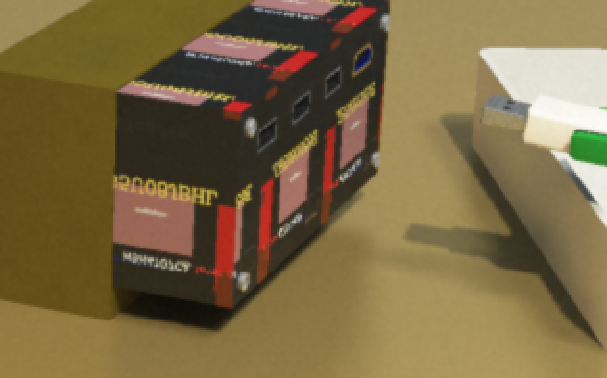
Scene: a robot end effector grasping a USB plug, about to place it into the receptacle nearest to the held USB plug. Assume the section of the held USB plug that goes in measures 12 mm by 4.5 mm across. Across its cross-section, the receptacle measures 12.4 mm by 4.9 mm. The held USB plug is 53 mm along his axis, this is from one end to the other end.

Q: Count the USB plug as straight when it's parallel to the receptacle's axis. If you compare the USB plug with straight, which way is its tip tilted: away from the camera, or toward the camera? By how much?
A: Toward the camera, 6 degrees

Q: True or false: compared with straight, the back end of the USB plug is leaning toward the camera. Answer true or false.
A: false

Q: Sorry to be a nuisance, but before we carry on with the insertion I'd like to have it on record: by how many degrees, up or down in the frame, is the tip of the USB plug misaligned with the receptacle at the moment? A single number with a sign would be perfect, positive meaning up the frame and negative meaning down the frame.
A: +4°

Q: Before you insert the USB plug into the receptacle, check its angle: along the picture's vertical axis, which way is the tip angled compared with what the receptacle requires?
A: Up
